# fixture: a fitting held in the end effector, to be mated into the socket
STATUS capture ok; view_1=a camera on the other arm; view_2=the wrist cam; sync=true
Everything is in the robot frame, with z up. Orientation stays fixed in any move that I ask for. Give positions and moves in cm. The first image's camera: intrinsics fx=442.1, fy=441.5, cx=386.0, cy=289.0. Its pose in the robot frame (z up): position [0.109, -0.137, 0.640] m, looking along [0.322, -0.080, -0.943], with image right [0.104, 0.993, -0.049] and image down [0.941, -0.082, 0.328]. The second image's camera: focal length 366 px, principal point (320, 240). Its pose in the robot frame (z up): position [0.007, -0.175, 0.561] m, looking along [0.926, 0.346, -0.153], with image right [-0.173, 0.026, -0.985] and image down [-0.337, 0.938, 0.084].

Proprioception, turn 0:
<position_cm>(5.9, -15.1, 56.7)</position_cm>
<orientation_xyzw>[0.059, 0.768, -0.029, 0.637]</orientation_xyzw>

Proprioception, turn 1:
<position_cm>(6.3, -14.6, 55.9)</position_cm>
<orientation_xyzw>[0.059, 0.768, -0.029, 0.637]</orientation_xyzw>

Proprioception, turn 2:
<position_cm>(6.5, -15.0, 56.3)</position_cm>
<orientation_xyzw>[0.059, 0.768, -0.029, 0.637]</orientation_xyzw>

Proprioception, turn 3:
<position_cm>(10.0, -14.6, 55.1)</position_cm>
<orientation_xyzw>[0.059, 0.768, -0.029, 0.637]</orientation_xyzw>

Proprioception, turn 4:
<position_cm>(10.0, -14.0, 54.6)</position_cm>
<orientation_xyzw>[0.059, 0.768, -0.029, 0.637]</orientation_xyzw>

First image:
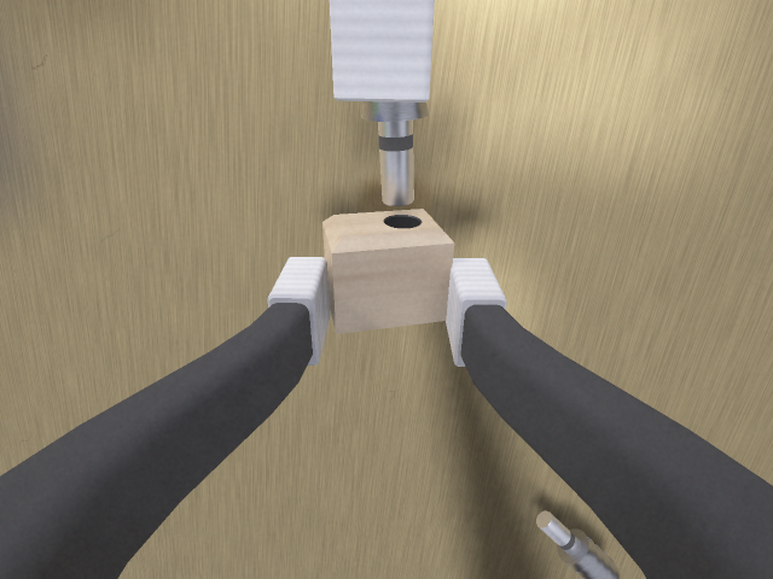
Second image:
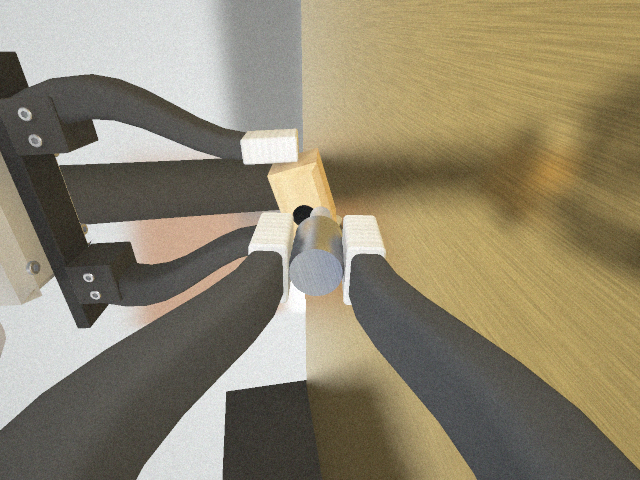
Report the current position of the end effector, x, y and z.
(10.0, -14.0, 54.6)
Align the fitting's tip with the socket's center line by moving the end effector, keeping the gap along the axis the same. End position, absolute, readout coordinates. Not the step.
(10.1, -13.9, 55.1)
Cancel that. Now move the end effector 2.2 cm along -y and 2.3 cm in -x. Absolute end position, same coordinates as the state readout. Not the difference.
(7.7, -16.2, 54.6)
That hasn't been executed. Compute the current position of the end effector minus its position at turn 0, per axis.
(4.1, 1.1, -2.1)
